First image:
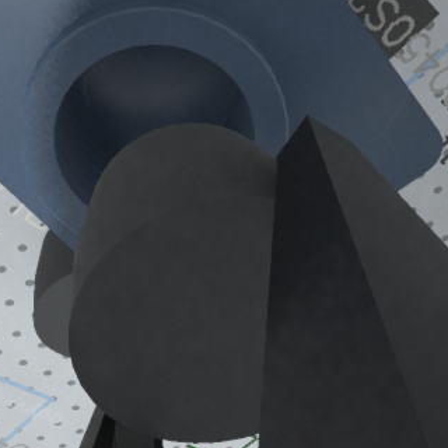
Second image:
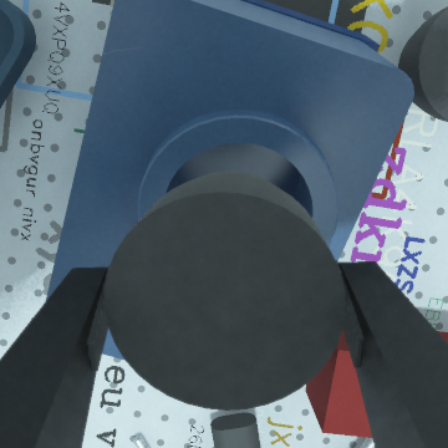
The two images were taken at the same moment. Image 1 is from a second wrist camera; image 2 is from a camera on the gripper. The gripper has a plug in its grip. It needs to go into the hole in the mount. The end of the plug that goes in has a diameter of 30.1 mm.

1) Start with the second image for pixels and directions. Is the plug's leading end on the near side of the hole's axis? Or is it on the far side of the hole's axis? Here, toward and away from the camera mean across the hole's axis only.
near side
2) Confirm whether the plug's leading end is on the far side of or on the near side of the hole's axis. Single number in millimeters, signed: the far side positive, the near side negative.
-3.7
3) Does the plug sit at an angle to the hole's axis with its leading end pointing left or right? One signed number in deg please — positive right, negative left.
2
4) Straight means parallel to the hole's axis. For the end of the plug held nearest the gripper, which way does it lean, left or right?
left
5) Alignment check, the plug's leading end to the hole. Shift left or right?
right
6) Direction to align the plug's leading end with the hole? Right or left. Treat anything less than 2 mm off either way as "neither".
neither
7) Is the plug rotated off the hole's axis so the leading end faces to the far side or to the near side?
far side
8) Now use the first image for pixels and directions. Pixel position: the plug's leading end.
(187, 211)
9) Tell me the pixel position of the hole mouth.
(154, 143)
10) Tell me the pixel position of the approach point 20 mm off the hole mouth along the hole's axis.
(157, 206)
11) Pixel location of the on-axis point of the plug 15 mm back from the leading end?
(207, 277)
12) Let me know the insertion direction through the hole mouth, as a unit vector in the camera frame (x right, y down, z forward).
[-0.05, -0.50, 0.86]
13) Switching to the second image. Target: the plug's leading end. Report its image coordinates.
(230, 242)
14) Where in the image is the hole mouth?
(237, 215)
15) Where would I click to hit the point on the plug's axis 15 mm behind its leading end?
(226, 278)
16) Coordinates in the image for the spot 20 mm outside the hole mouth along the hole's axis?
(238, 261)
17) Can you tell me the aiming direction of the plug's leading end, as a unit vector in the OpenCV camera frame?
[0.09, -0.34, 0.94]
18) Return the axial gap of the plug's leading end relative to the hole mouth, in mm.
20.0
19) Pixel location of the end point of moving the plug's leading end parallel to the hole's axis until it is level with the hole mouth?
(230, 198)
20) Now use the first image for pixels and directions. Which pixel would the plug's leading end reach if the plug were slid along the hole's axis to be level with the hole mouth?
(180, 147)
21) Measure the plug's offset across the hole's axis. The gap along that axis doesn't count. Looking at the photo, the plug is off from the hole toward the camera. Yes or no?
No
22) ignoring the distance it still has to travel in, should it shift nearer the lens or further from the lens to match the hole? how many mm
nearer the lens, 1.0 mm
